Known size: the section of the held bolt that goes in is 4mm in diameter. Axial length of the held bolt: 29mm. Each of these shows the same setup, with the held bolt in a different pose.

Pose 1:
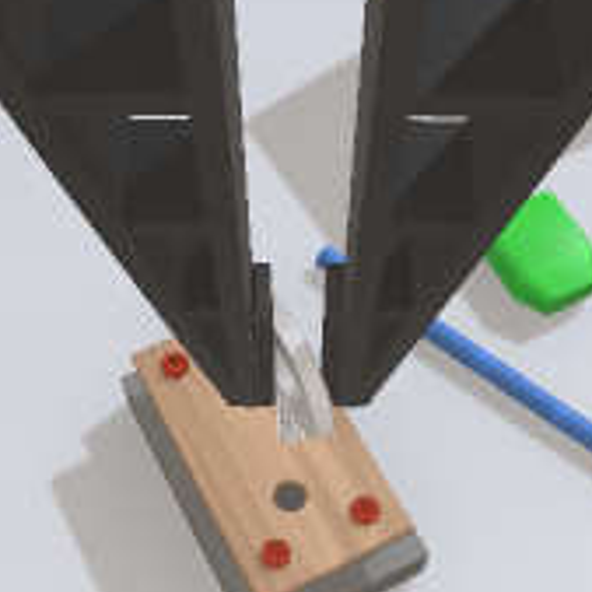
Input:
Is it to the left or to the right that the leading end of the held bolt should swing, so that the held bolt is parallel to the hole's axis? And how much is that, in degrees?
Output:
0°
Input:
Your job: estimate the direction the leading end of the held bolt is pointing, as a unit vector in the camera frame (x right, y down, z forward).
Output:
[-0.04, 0.47, 0.88]

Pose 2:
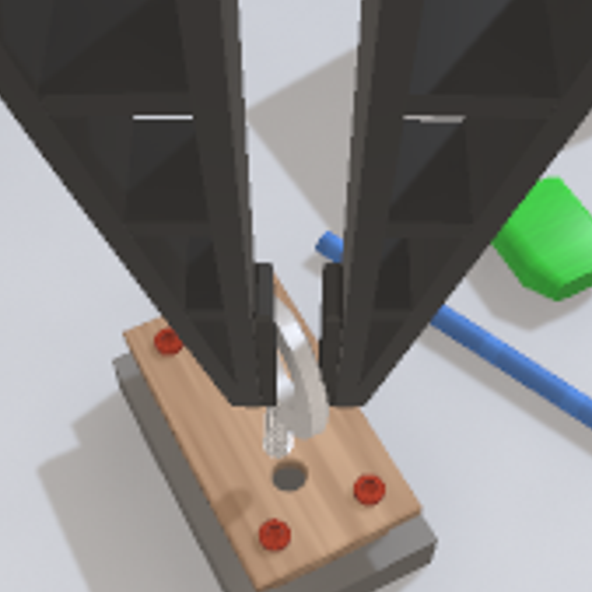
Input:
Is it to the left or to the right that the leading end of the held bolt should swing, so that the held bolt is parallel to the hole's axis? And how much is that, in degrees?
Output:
4° right
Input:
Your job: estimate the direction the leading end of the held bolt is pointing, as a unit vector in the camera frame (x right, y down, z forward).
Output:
[-0.09, 0.57, 0.82]

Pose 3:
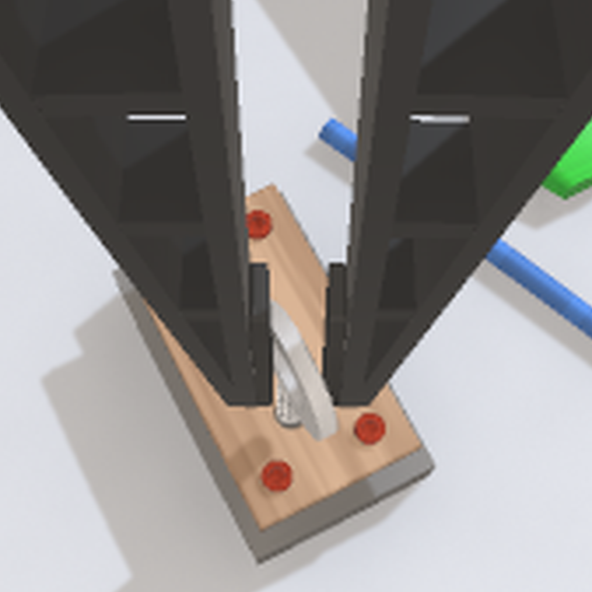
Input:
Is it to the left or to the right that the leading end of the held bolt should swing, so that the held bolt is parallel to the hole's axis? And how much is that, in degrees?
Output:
2° right
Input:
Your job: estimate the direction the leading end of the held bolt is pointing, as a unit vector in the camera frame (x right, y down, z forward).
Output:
[-0.06, 0.32, 0.94]

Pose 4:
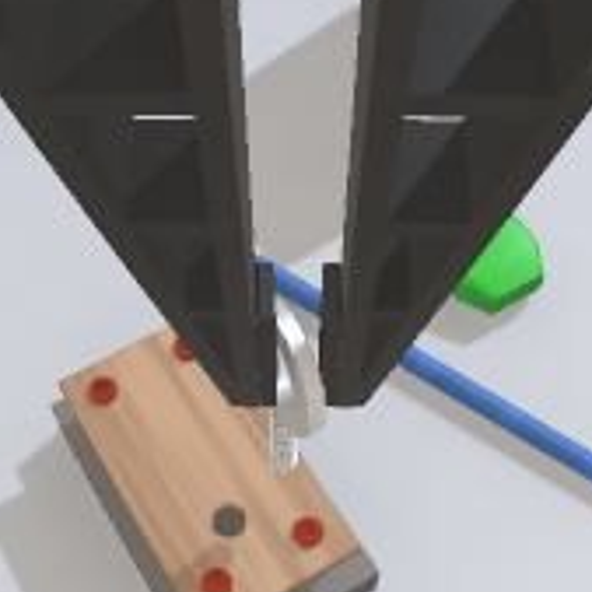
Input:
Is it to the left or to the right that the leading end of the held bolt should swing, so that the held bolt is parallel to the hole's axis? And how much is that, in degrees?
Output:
2° right
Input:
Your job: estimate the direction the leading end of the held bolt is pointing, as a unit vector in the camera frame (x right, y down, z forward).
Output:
[-0.04, 0.67, 0.74]
